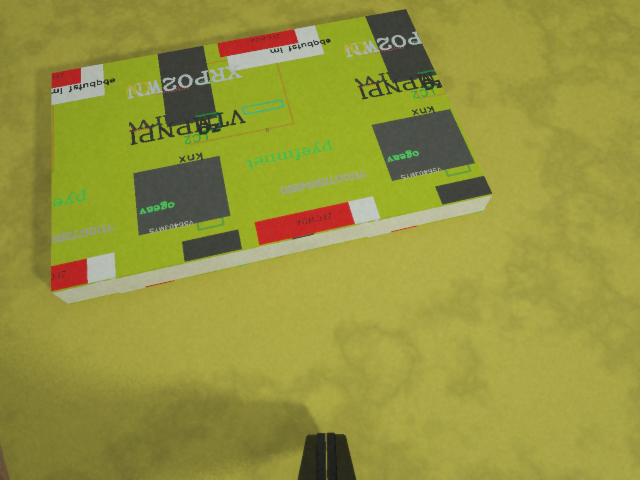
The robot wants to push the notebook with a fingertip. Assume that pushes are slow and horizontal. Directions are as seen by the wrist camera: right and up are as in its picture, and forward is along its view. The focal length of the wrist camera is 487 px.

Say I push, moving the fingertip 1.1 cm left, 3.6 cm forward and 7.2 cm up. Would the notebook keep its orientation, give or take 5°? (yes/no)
no
